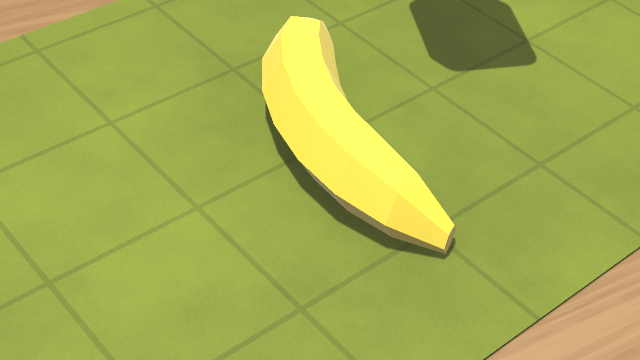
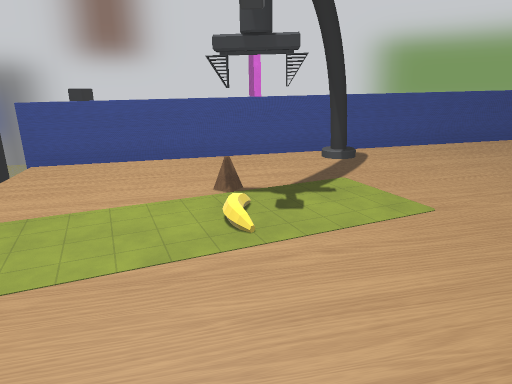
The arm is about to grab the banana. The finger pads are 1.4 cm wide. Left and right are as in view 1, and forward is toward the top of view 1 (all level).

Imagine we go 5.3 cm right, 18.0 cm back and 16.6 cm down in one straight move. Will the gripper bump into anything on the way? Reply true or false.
false
